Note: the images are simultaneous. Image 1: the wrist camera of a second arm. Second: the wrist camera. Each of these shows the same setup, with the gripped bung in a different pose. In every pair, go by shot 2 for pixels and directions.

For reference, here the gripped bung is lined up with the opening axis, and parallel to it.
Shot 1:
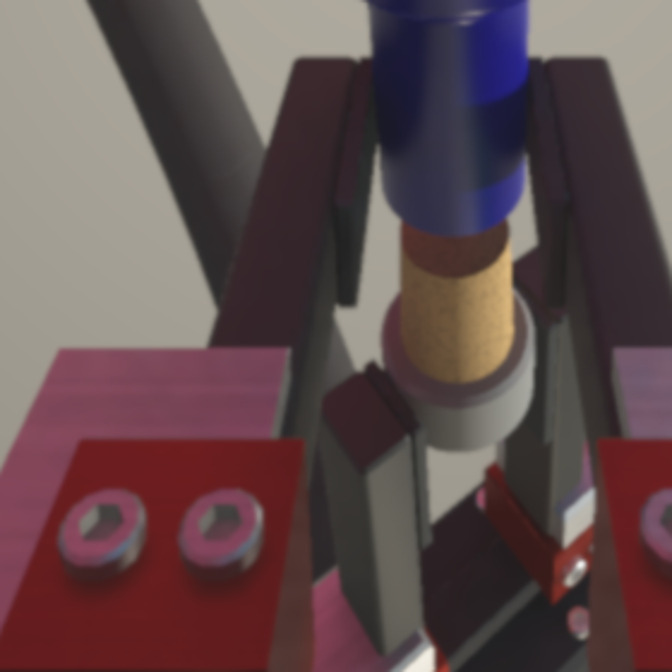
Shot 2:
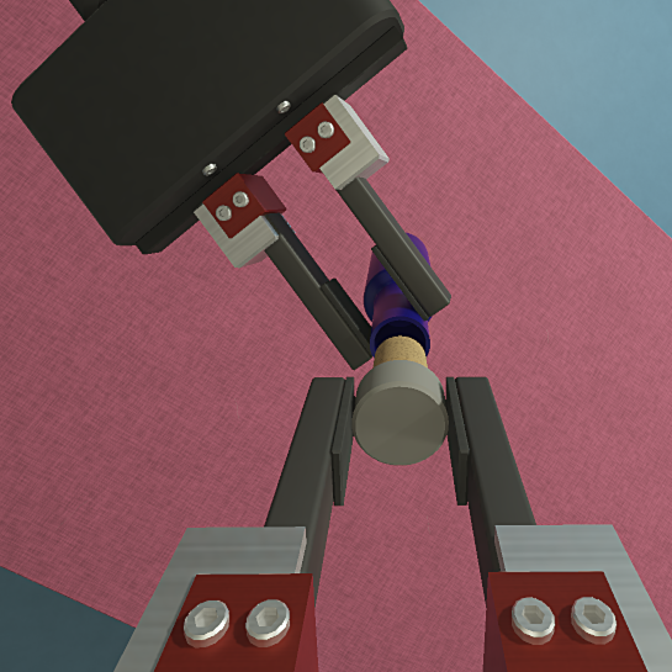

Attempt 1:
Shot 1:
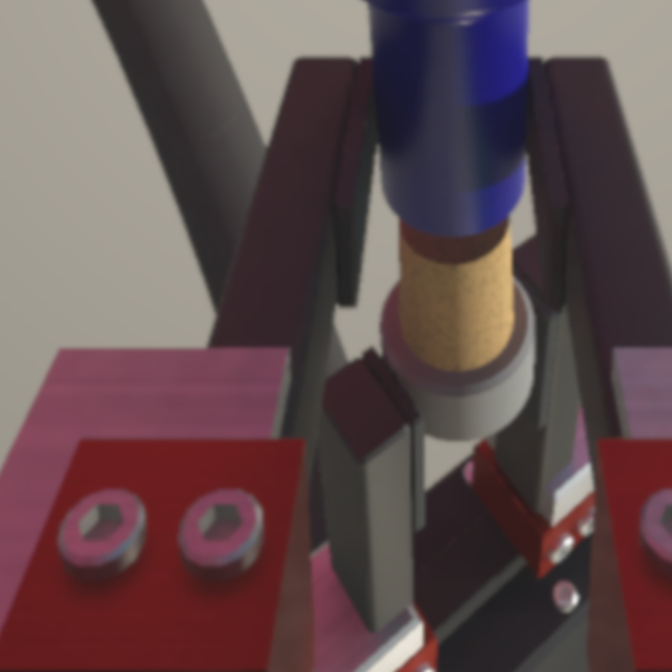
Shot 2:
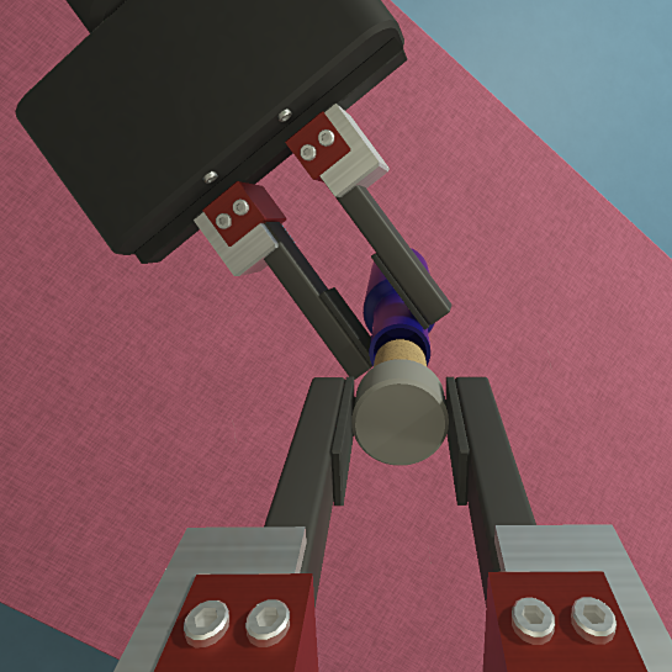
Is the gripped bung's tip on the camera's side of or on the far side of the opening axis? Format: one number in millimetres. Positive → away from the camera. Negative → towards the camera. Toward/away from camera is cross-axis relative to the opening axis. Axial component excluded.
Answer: 0.0
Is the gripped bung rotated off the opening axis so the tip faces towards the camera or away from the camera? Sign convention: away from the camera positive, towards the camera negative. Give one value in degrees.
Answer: 0.0
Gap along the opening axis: 8.6 mm

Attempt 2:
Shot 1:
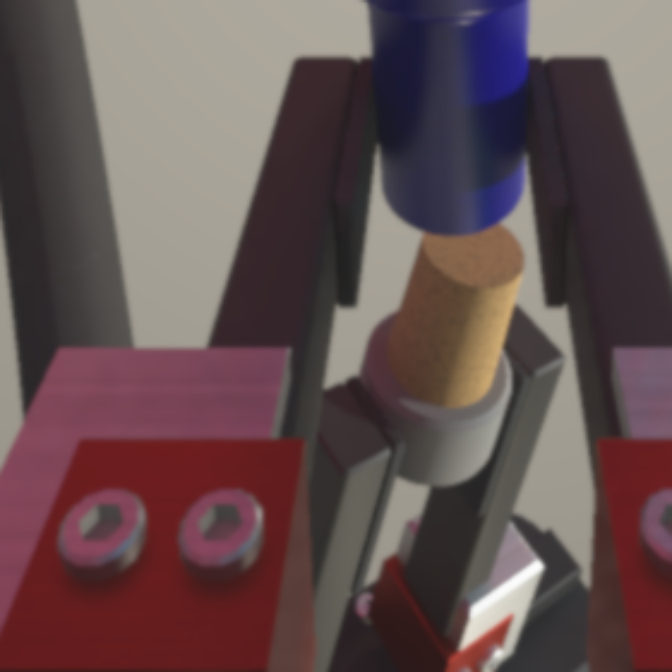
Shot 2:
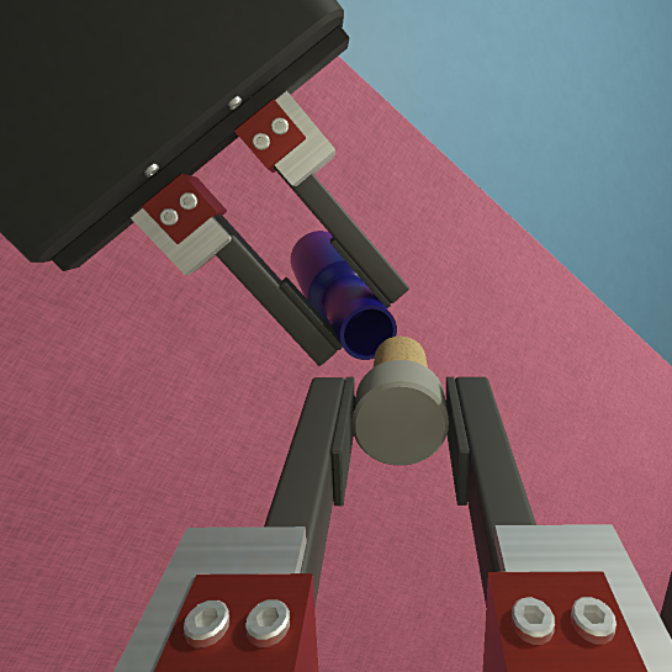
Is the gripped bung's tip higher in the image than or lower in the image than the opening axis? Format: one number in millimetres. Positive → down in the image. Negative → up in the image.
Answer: 1.6
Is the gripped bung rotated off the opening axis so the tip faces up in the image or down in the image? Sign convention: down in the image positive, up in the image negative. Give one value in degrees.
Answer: -0.7
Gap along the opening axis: 20.6 mm

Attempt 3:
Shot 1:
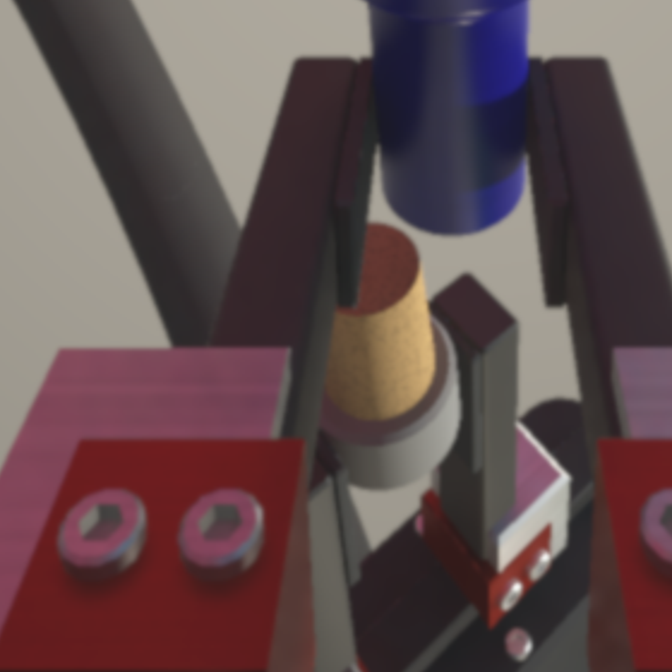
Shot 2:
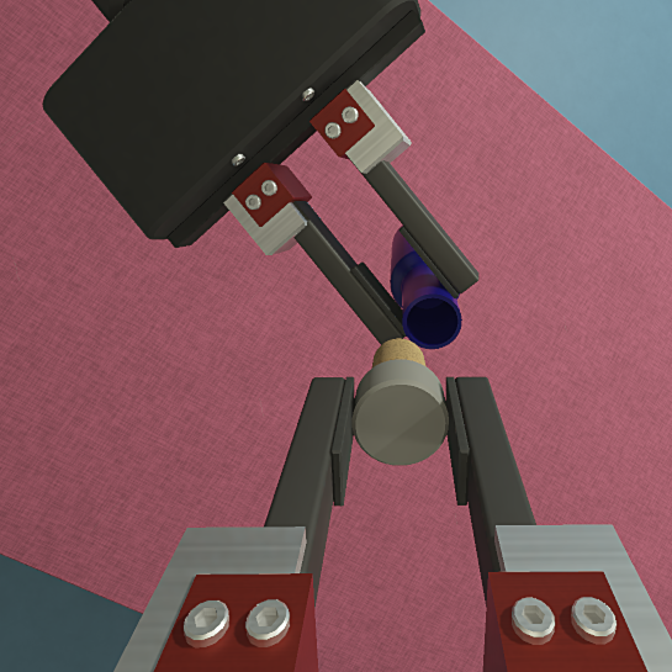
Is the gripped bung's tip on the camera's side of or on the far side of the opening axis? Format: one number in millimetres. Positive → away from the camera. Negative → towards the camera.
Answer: 6.2
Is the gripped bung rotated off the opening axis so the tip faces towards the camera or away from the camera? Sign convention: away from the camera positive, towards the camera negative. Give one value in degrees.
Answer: 2.1
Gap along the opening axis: 16.5 mm

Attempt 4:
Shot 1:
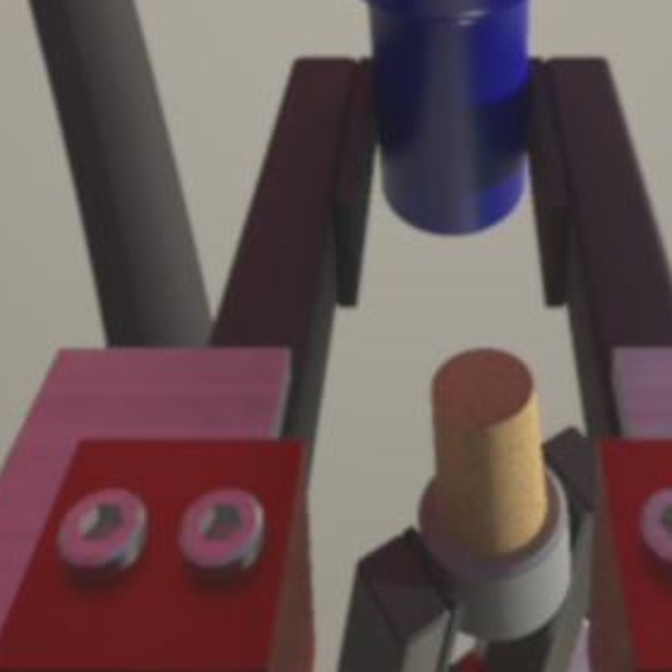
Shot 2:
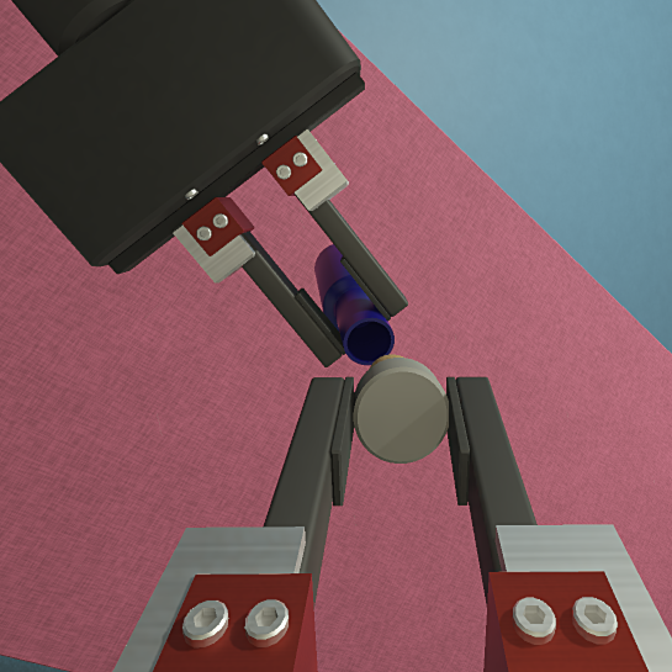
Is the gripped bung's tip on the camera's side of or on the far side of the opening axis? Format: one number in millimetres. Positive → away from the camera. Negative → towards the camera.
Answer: -5.4
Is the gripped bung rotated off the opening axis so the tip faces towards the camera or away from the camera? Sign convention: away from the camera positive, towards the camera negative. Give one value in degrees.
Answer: 16.3
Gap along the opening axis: 42.5 mm

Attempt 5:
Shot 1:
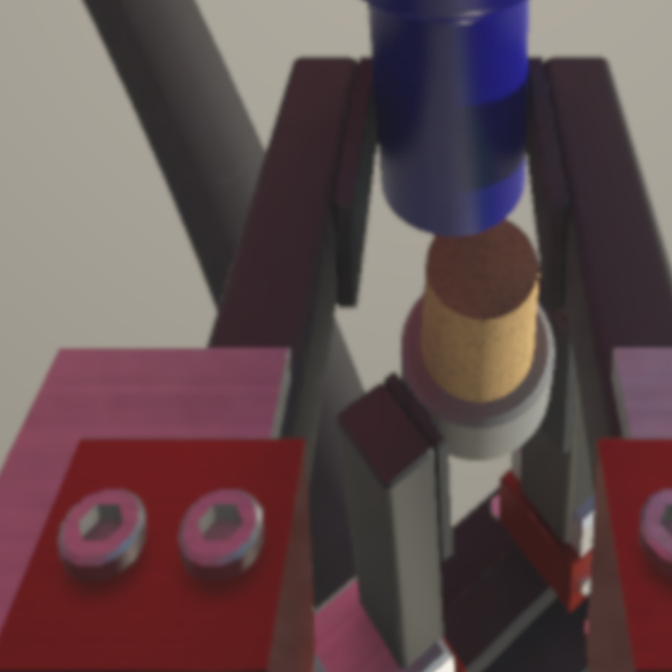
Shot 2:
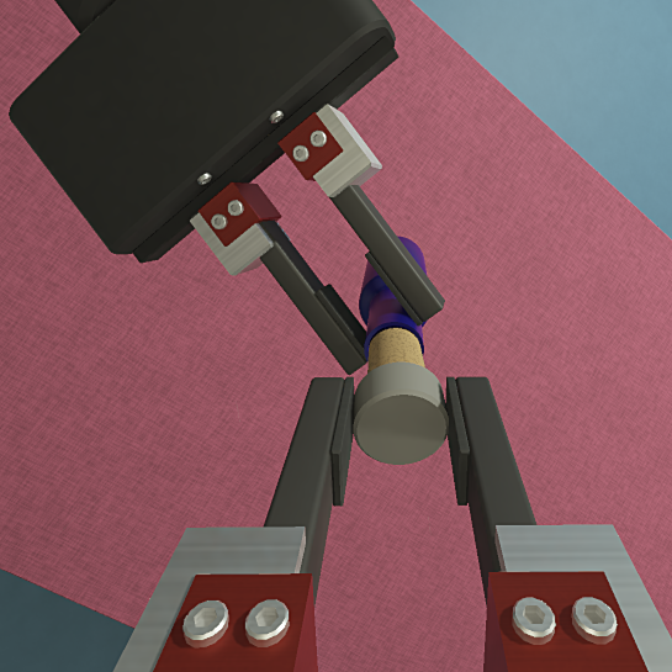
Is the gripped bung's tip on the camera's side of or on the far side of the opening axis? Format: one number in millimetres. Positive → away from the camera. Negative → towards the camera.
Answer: -6.1
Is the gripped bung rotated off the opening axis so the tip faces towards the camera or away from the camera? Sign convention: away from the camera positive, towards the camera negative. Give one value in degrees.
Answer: -7.4
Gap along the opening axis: 13.2 mm
